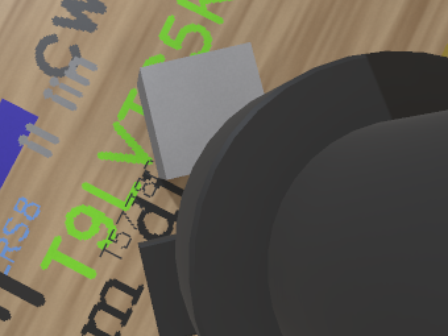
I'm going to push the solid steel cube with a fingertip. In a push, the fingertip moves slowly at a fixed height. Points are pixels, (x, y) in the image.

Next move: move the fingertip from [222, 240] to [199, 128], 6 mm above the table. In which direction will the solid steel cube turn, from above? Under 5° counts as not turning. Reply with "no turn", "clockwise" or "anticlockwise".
no turn
